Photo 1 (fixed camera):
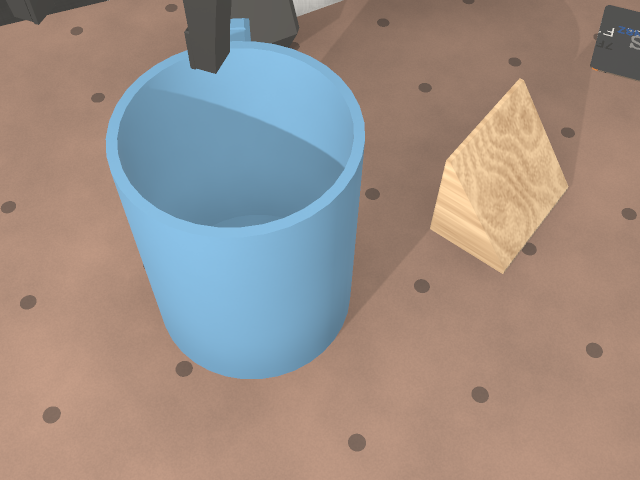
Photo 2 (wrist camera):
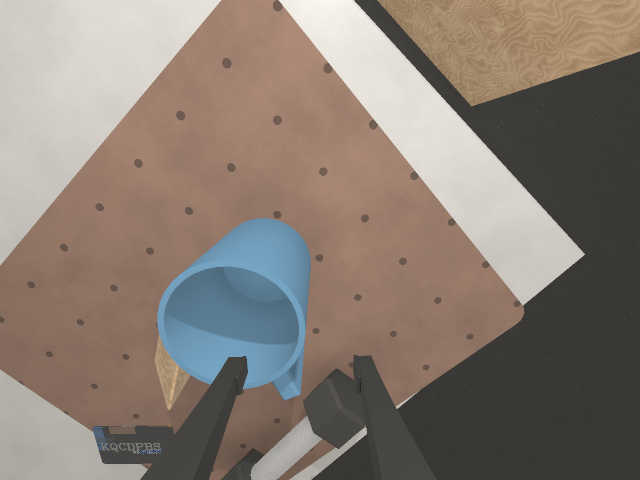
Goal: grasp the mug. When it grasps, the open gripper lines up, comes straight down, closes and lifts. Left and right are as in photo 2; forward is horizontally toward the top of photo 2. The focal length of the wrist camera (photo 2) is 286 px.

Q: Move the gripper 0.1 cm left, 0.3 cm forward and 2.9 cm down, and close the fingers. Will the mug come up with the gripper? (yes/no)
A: yes
